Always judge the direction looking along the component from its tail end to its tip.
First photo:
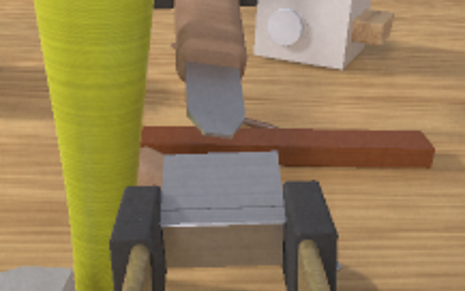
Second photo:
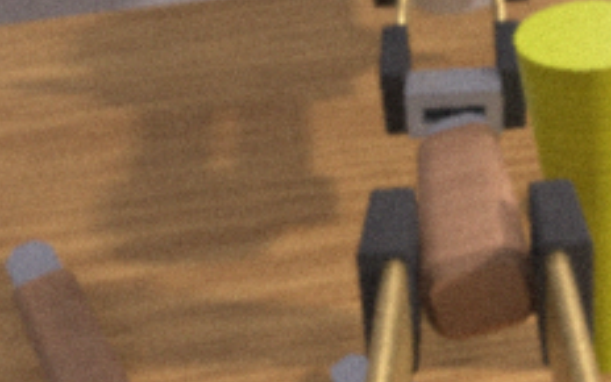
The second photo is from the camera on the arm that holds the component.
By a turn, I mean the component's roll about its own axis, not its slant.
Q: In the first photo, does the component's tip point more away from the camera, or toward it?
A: toward
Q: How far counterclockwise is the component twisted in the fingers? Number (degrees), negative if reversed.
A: +12.5
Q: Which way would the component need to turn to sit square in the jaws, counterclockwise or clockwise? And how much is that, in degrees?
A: clockwise, 12.5 deg
